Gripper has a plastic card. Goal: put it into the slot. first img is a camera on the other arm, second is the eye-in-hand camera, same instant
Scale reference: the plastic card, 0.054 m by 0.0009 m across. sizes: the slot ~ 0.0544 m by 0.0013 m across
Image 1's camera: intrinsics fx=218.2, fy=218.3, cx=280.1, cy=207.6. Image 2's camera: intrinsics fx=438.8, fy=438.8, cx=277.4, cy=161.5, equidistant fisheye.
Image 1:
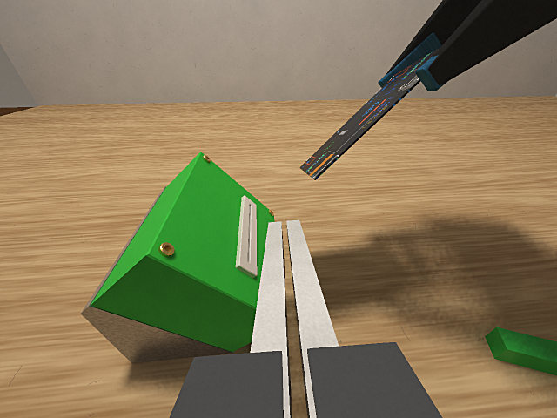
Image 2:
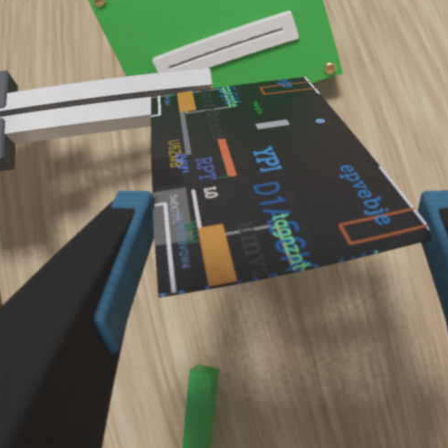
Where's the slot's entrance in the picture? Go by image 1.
(249, 228)

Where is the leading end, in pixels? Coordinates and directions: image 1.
(305, 172)

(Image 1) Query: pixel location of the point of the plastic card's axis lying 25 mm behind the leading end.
(338, 141)

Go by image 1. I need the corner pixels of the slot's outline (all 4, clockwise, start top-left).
(249, 204), (251, 205), (249, 260), (248, 259)

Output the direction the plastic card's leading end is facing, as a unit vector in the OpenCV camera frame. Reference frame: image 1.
[-0.72, 0.68, 0.16]

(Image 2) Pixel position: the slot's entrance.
(224, 48)

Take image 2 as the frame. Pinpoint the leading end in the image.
(229, 86)

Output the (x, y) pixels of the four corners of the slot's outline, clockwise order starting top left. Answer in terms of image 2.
(170, 66), (279, 28), (280, 31), (171, 68)

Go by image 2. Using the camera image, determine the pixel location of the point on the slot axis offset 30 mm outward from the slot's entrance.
(221, 77)

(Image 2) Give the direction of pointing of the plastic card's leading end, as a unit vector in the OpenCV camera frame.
[-0.25, -0.52, 0.81]

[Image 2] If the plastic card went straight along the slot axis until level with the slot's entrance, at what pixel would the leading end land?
(232, 37)

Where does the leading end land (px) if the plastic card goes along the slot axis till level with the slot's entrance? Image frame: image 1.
(245, 219)

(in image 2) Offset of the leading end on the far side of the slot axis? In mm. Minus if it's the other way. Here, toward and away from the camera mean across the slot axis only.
-5.8

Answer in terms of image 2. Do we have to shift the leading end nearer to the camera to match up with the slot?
no

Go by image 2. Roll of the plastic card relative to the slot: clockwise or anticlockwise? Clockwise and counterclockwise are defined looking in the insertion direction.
clockwise

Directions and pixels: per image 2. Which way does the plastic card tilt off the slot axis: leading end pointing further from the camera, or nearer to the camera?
further

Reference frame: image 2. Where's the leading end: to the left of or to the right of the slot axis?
right

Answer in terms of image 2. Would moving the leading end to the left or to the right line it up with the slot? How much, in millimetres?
3.2 mm left

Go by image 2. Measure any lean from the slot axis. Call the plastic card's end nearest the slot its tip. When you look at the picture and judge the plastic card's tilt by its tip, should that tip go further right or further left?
The tip should go further right.

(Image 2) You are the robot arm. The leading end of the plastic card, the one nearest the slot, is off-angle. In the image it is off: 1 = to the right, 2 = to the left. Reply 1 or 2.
2
